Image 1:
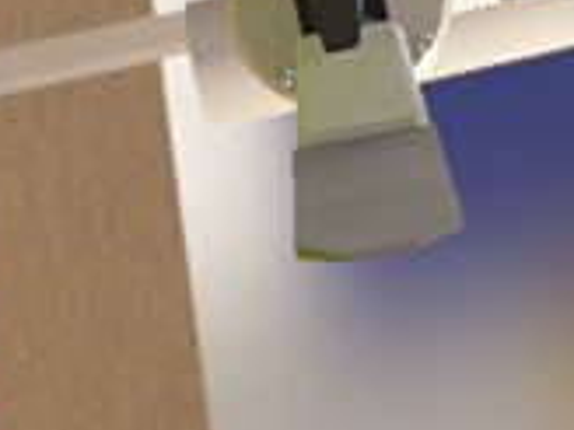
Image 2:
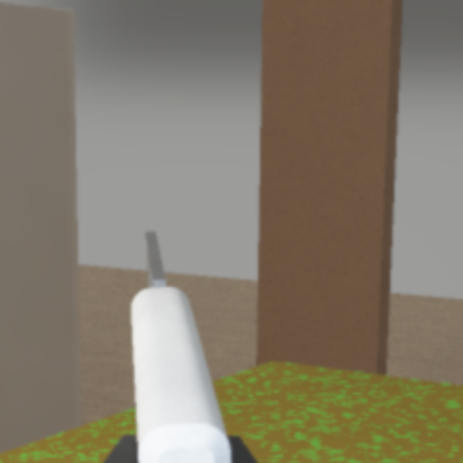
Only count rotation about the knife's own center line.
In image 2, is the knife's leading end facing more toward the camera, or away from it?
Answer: Away
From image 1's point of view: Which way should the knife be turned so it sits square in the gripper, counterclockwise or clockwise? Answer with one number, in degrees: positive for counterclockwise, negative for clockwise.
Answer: +2.9
